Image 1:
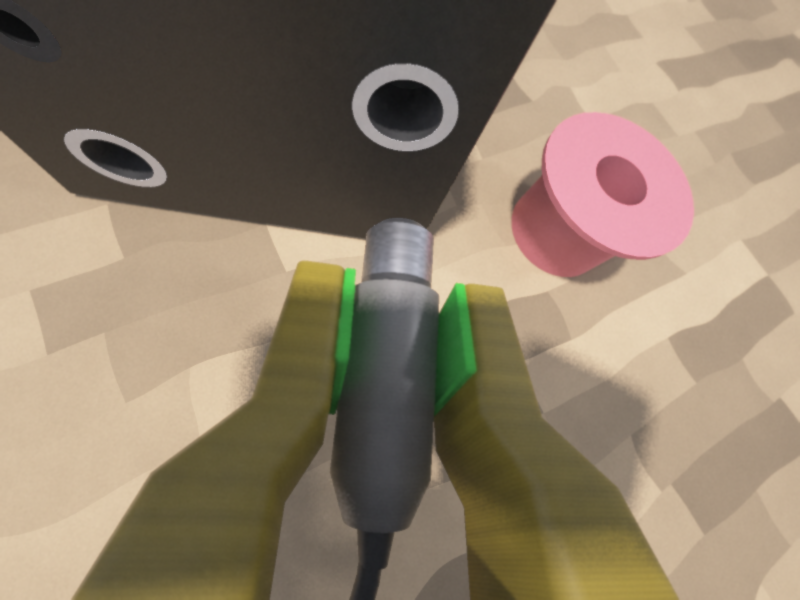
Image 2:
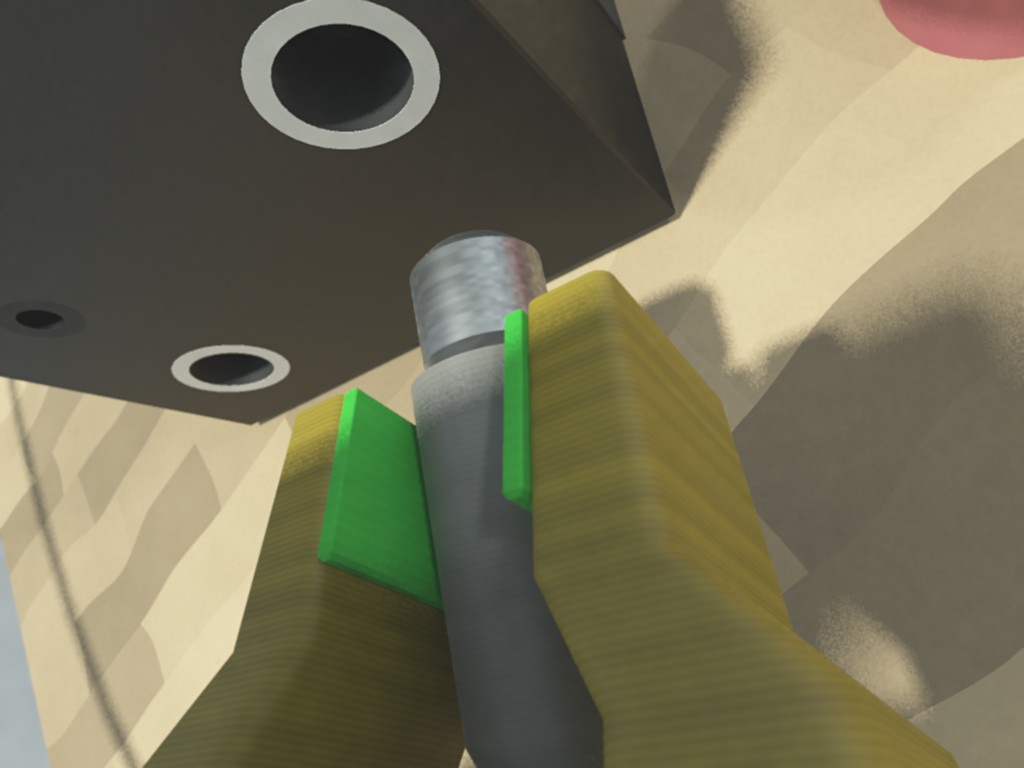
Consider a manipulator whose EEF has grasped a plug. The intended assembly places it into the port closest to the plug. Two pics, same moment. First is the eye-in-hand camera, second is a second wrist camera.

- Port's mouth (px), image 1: (405, 113)
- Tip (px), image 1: (400, 229)
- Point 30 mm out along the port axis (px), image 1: (394, 262)
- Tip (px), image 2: (472, 255)
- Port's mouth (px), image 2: (344, 82)
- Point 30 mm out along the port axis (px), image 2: (374, 349)
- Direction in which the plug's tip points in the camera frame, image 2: [-0.19, -0.93, 0.32]
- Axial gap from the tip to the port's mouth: 0.0165 m
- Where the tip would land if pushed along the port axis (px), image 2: (450, 132)
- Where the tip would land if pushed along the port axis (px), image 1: (405, 163)

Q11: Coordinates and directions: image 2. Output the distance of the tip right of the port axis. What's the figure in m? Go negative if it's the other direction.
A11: +0.0104

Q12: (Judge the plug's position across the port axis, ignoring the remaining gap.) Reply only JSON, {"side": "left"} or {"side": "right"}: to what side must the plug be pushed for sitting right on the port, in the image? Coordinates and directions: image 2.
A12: {"side": "left"}

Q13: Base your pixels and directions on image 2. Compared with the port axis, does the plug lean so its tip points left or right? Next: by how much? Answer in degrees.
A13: Left, 1°

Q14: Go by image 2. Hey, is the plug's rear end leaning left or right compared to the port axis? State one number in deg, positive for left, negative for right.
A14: -1

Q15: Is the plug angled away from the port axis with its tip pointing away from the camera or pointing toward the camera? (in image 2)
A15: Toward

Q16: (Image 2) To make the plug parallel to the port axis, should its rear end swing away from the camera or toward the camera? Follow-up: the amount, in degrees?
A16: Toward, 2°

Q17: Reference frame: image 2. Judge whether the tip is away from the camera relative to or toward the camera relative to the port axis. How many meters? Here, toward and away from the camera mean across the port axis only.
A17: Away, 0.0087 m

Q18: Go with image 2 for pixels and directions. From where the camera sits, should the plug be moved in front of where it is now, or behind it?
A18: in front

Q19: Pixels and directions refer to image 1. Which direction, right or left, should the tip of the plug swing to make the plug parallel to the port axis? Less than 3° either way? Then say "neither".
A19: neither

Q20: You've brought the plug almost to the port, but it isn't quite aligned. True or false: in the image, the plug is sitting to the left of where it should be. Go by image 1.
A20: False

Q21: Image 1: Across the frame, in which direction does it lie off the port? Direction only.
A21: right
